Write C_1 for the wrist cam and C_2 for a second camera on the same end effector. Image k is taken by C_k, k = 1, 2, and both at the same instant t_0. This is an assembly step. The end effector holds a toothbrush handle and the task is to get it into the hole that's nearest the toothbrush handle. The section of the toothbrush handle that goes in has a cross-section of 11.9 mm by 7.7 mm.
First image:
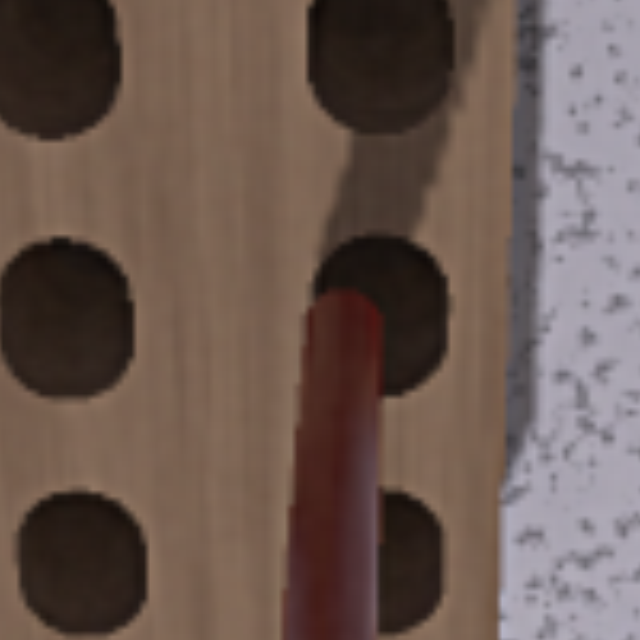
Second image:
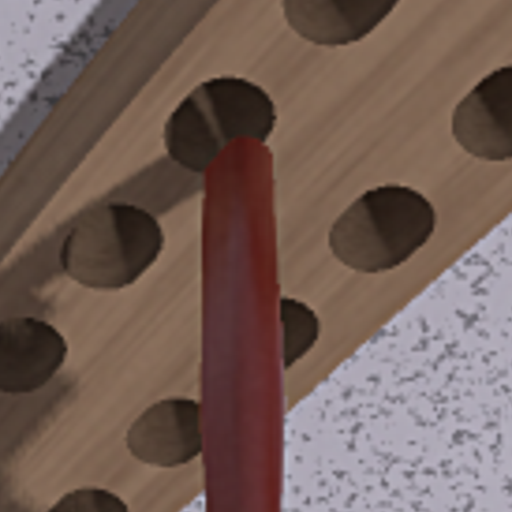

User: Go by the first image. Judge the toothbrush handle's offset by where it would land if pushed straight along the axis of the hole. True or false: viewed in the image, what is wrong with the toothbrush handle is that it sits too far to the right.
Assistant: False
